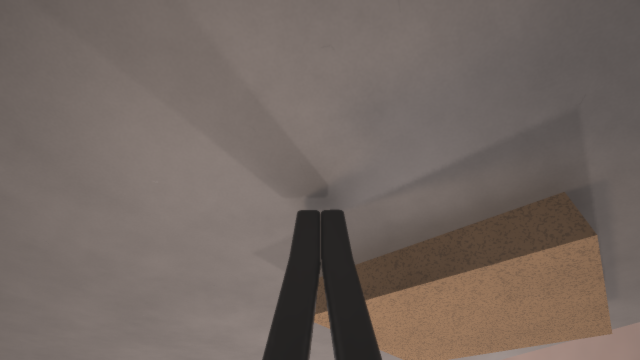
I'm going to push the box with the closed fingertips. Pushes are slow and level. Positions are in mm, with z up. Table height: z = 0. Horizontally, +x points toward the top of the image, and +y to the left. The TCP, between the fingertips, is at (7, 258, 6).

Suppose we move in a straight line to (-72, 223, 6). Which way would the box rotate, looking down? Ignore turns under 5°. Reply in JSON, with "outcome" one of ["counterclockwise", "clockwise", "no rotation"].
{"outcome": "counterclockwise"}

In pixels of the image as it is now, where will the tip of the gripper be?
(377, 292)

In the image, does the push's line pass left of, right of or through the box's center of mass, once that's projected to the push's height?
Left of it
